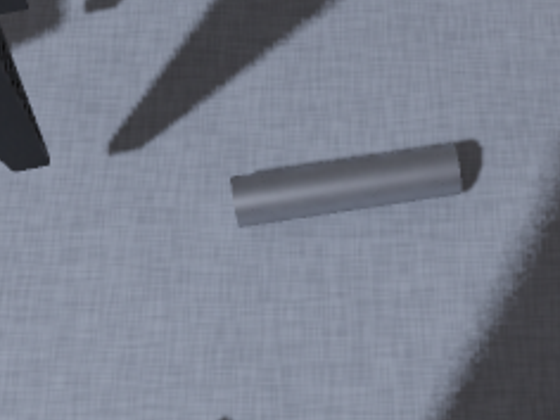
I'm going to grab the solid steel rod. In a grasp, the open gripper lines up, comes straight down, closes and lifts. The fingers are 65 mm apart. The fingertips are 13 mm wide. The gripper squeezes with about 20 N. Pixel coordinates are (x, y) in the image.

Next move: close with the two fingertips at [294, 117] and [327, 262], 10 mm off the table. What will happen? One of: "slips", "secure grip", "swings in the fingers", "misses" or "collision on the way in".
secure grip
